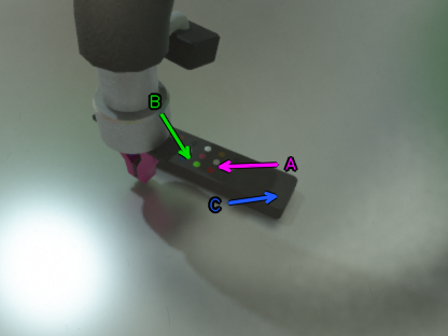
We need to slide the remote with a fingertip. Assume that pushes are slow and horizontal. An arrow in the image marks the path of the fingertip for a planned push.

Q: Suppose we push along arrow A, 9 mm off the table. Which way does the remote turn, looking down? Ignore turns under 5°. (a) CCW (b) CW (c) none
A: b
